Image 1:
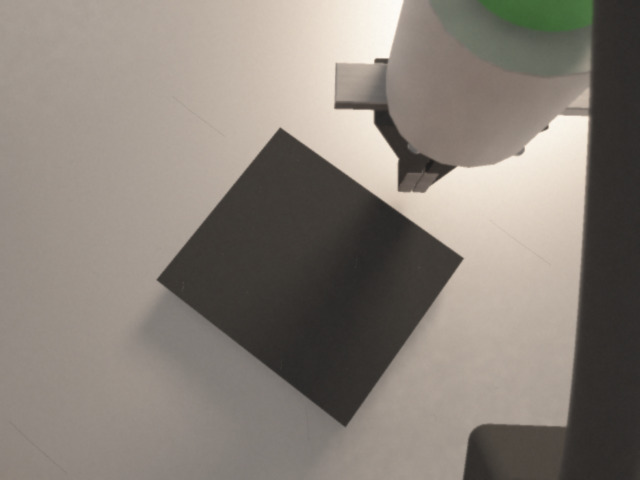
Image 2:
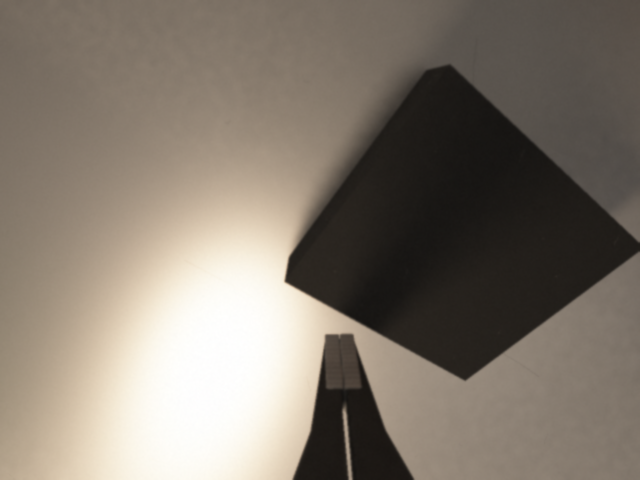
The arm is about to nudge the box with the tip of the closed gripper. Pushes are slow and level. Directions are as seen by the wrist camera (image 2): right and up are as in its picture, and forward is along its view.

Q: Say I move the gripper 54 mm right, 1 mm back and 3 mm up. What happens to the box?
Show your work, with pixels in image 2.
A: The push goes from (338, 344) to (439, 339).
In image 2, it goes mostly right.
The center of mass is at (449, 252). Projected to the push's height, it's at (455, 260).
The push's line passes below the center of mass.
Pushing right, below the center of mass, turns it counterclockwise.
Answer: It slides, and turns counterclockwise by about 20° (seen from above).
